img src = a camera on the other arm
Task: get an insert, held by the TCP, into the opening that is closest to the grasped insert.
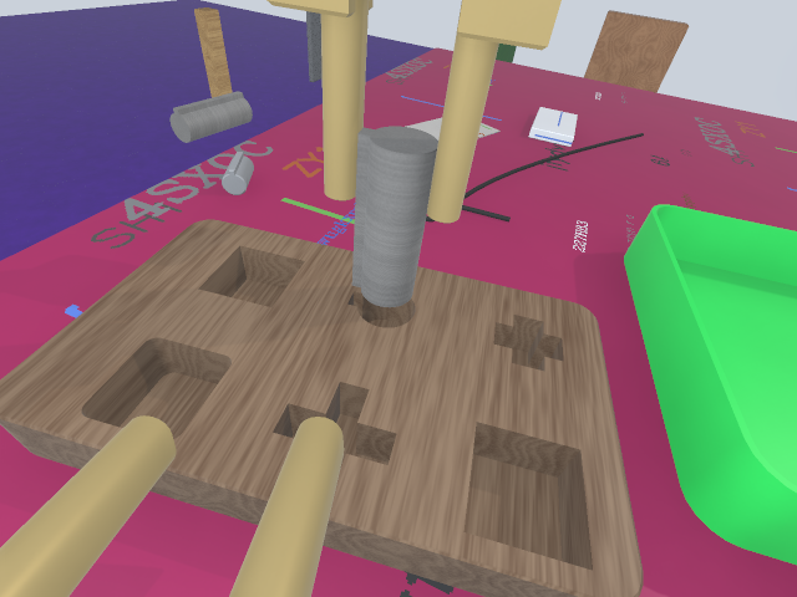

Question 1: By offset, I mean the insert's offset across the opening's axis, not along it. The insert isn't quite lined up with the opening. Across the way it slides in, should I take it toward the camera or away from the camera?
toward
